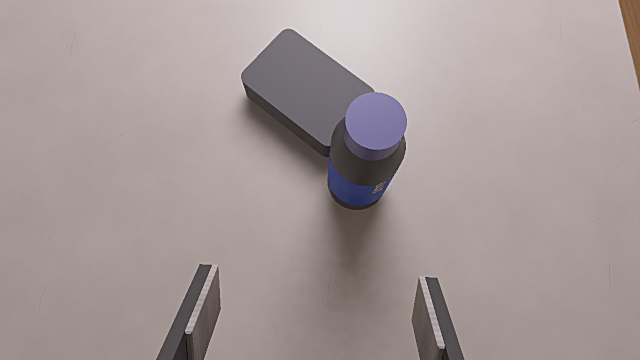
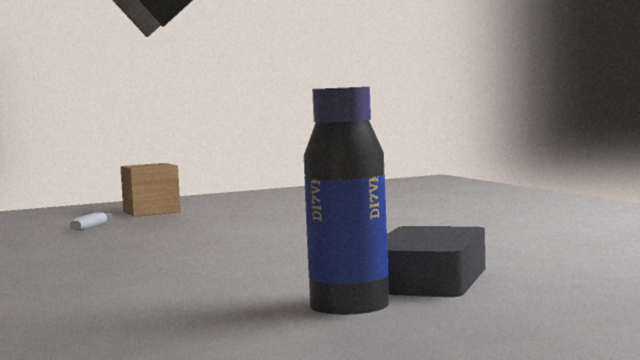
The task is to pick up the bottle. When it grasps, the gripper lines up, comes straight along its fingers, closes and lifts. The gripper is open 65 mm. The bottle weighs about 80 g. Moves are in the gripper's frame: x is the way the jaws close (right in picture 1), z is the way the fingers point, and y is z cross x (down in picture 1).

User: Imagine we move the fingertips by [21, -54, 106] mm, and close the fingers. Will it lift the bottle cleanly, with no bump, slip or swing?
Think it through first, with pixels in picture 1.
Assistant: Open fingertips: [307, 66] and [438, 74]
Their height above the table: 96 mm
Way in: clear.
The fingers overlap it by 22 mm from their tips.
They meet a corner or a slope.
That's too steep for friction to hold.
Answer: No

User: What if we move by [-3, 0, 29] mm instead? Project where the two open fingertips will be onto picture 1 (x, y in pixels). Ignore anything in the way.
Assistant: [228, 240] and [394, 249]

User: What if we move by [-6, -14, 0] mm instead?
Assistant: [199, 250] and [401, 262]

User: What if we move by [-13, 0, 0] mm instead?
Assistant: [181, 284] and [375, 295]

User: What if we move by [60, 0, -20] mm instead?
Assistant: [408, 340] and [630, 353]
